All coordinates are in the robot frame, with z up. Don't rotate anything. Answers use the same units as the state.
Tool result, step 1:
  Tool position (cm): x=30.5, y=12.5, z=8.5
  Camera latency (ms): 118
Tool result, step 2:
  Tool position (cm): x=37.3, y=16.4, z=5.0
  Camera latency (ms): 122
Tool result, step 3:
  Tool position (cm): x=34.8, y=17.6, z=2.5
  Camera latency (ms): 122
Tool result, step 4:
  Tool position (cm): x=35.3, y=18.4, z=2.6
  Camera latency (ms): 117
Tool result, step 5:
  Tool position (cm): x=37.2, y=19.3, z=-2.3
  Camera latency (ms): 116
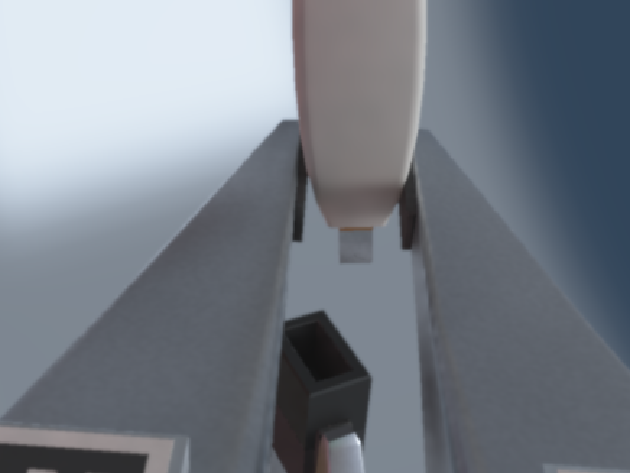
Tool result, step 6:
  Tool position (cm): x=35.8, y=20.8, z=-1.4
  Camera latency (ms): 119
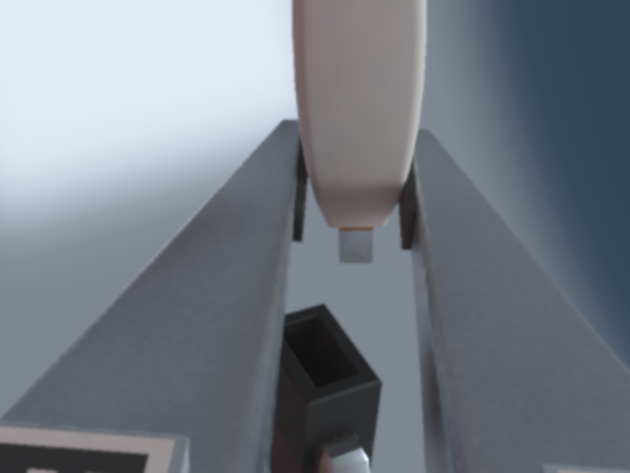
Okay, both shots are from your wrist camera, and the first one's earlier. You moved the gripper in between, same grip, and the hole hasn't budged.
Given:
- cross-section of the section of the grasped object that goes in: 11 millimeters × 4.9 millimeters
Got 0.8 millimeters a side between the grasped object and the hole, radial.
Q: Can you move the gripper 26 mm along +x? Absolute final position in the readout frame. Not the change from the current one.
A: x=38.4, y=20.8, z=-1.4
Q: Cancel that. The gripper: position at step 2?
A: x=37.3, y=16.4, z=5.0
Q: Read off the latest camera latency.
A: 119 ms
